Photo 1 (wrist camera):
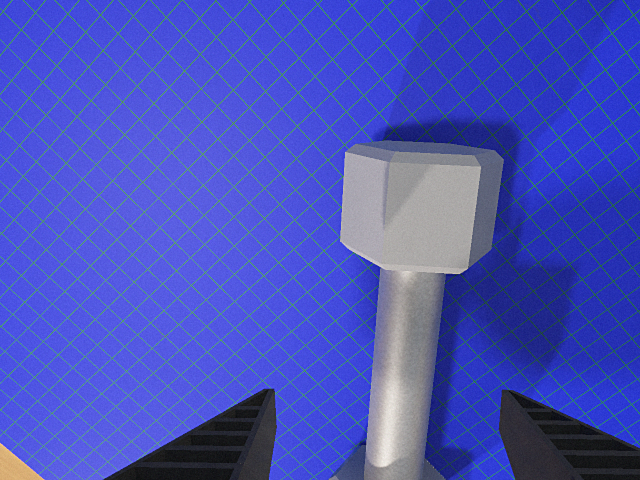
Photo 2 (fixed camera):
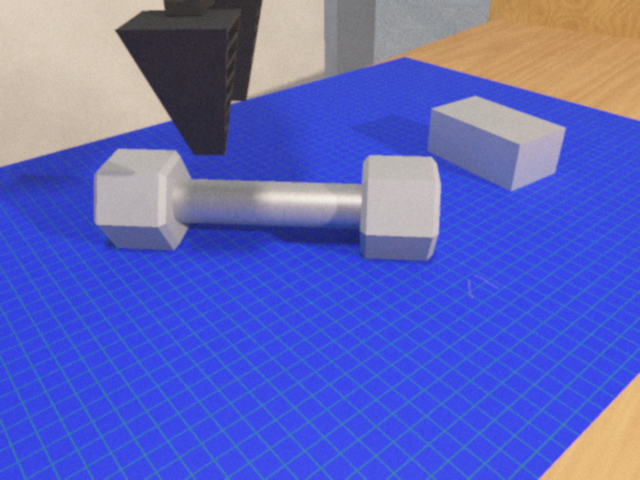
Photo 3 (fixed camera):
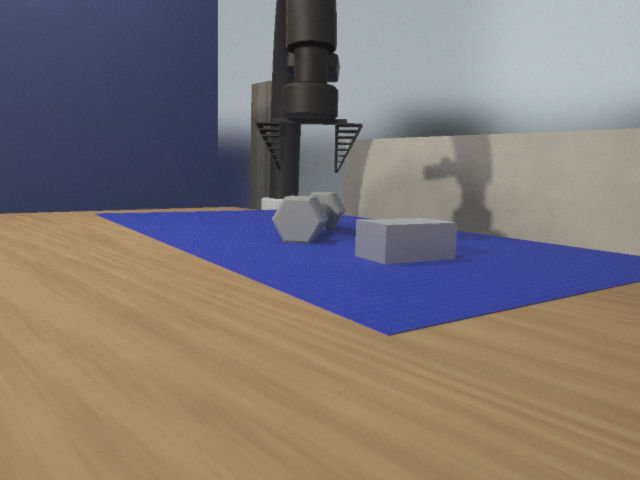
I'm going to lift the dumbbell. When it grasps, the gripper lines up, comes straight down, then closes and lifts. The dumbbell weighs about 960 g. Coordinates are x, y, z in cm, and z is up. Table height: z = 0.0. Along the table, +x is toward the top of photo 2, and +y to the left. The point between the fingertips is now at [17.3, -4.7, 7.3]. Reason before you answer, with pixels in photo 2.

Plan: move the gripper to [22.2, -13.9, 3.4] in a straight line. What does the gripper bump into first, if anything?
Path of the gripper's tip: [223, 124] to [399, 154]
Height above the table: 7.3 cm to 3.4 cm
After 7.8 cm, a finger hits the dumbbell at [367, 174].
Answer: The dumbbell
